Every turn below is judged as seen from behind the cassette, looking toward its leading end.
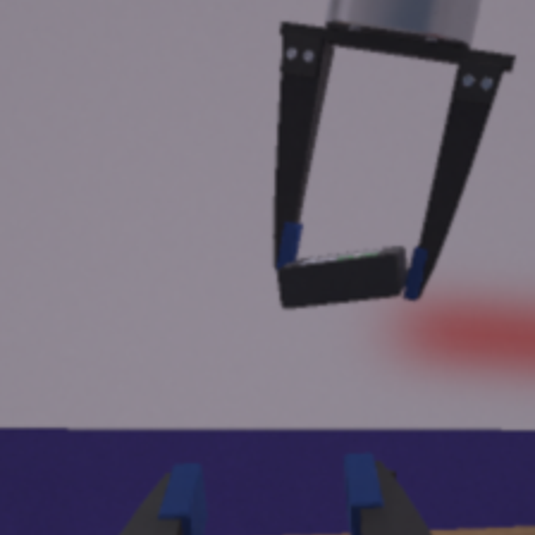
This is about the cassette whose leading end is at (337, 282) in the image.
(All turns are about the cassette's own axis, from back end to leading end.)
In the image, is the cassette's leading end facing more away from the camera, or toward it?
Toward
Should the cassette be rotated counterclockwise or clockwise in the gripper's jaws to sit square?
Counterclockwise
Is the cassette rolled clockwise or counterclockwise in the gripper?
Clockwise
